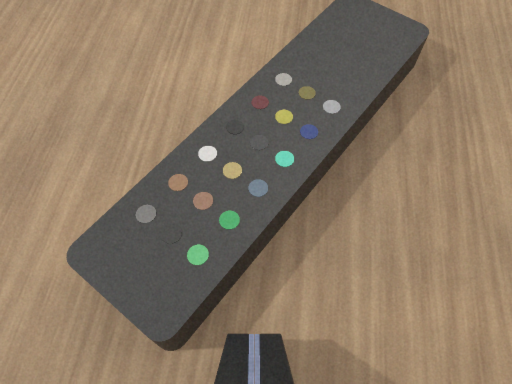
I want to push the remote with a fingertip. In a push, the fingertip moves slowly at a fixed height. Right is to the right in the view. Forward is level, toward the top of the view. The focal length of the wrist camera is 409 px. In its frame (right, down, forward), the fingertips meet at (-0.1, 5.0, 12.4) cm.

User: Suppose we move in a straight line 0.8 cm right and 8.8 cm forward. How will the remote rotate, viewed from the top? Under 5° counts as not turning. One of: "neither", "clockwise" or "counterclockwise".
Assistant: clockwise

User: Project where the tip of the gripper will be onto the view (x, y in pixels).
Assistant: (275, 125)

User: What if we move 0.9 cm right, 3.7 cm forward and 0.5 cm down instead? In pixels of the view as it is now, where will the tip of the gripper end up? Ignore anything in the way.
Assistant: (278, 248)
